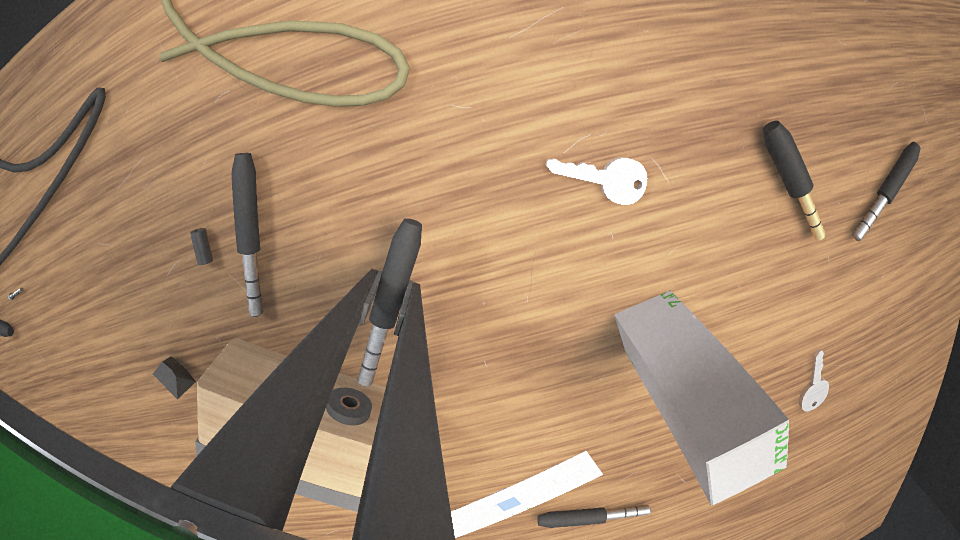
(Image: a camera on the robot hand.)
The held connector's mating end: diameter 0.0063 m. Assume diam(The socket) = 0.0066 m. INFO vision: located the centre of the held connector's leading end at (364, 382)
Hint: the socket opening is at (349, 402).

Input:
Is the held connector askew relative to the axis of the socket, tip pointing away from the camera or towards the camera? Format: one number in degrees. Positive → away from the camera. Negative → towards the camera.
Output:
0

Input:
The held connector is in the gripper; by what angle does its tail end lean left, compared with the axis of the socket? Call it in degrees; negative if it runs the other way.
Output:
0
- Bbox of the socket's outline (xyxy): [342, 396, 357, 407]
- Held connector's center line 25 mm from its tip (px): (378, 332)
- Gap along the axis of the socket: 12 mm
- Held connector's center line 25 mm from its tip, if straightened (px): (378, 332)
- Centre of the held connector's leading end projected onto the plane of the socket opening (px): (358, 404)
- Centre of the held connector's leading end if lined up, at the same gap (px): (355, 380)
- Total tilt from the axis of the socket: 1°
